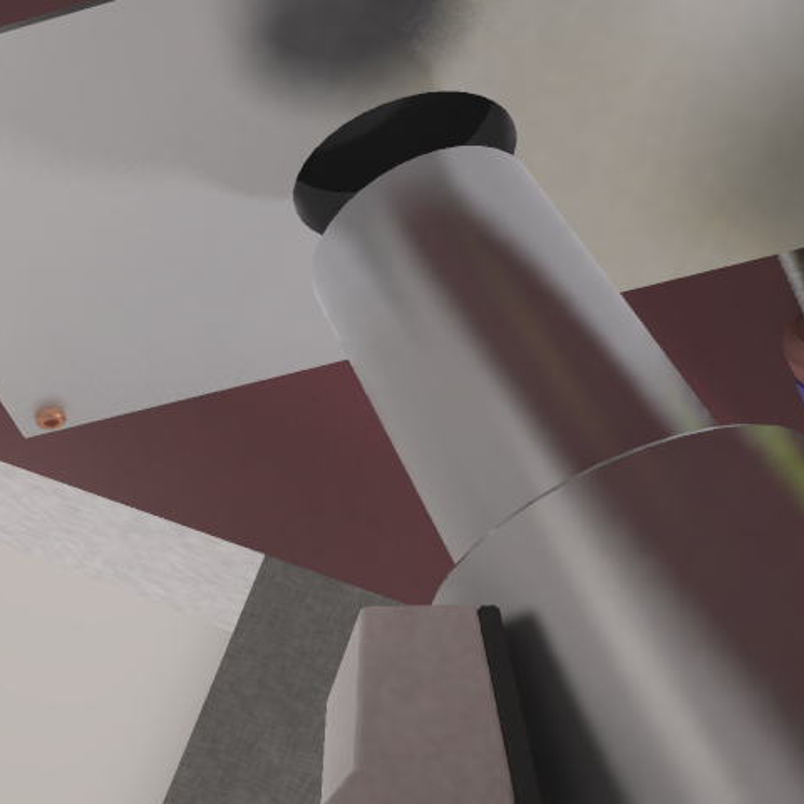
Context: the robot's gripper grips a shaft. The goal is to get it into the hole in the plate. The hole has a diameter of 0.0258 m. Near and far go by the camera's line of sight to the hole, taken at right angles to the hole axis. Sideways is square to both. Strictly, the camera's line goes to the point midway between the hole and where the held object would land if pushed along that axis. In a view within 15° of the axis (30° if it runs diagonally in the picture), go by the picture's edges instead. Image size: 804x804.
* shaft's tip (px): [422, 241]
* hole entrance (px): [403, 172]
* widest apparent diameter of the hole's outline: 234 px
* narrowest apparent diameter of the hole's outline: 132 px
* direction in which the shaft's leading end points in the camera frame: [-0.26, -0.75, 0.61]
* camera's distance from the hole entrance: 14.2 cm
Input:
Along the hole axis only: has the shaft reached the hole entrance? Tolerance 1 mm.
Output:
no
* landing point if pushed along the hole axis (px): [383, 131]
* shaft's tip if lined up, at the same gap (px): [441, 279]
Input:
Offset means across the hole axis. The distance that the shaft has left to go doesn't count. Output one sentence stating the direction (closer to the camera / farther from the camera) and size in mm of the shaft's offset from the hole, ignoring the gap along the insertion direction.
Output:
The shaft is 8.5 mm closer to the camera.
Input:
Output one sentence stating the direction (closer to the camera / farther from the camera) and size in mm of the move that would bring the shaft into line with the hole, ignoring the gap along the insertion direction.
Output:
Move it 8.5 mm farther from the camera.
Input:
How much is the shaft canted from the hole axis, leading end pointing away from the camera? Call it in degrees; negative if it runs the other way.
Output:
+6
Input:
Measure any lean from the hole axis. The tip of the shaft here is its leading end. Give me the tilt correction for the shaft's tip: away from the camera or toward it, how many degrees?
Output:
Toward the camera, 6°
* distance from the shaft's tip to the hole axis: 8.5 mm
